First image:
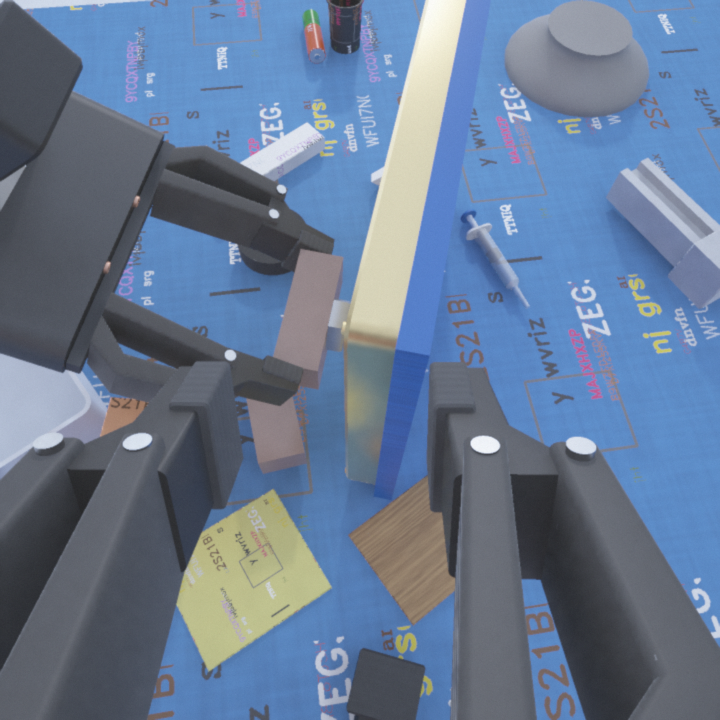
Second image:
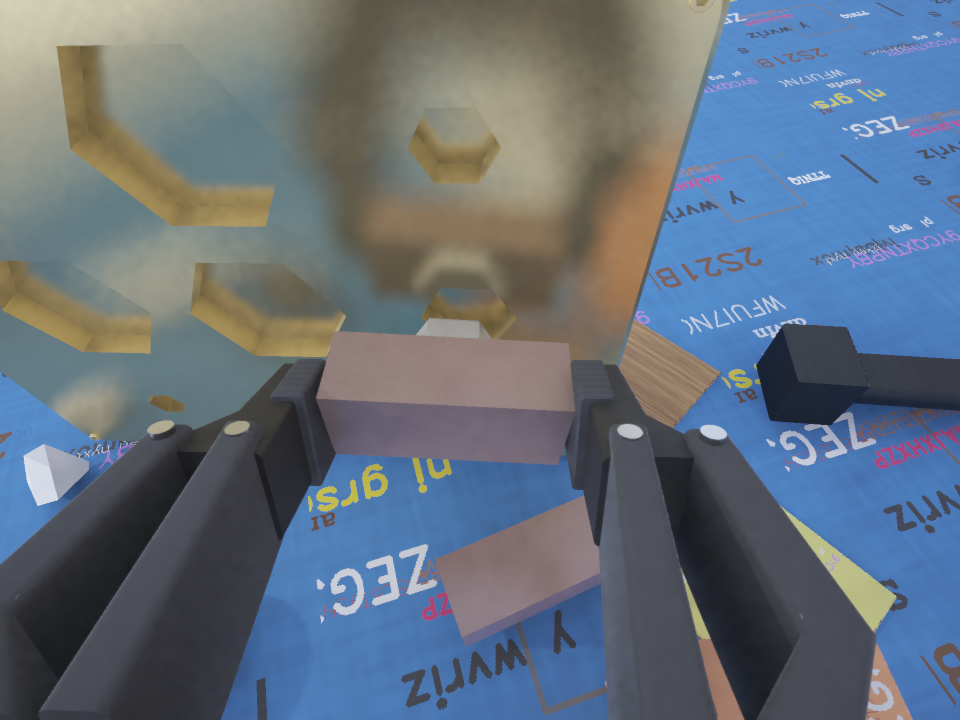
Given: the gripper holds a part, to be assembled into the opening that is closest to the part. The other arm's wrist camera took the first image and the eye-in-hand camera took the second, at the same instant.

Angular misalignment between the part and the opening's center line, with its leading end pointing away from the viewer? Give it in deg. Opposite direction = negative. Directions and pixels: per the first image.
3

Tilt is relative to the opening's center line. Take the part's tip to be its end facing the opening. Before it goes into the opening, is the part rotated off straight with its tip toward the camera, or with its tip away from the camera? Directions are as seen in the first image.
It's rotated with its tip away from the camera.

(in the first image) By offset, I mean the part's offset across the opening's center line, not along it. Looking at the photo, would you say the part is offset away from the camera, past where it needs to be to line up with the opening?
Yes

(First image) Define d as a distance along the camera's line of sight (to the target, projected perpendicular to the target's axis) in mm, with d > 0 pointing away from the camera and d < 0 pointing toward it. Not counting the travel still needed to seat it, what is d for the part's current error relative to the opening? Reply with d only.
2.5

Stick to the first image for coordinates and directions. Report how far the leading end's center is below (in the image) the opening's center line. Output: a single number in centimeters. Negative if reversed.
-0.25

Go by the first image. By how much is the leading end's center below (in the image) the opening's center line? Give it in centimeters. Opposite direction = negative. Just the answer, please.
-0.25

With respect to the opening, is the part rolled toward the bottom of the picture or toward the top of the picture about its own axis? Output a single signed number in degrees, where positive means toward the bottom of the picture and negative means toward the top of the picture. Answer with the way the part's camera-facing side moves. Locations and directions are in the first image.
4
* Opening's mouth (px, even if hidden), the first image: [365, 335]
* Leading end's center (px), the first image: [346, 326]
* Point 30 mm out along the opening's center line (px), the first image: [302, 323]
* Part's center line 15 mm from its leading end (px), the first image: [315, 320]
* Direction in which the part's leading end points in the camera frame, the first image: [0.98, 0.19, -0.01]
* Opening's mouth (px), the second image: [468, 318]
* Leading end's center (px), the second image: [453, 346]
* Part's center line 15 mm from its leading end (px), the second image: [450, 391]
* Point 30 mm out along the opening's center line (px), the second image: [460, 408]
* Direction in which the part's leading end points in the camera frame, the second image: [0.03, -0.78, 0.63]
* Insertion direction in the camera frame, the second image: [0.05, -0.80, 0.59]
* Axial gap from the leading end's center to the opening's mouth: 0.97 cm
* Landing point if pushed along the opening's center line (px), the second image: [456, 320]
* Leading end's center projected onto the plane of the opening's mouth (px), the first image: [367, 330]

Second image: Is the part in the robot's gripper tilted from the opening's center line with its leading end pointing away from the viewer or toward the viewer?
Away

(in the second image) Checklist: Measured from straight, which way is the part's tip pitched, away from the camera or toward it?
The tip is pitched 3° away from the camera.

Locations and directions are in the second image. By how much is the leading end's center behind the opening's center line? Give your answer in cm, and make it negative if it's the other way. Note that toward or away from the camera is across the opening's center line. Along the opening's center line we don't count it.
0.14
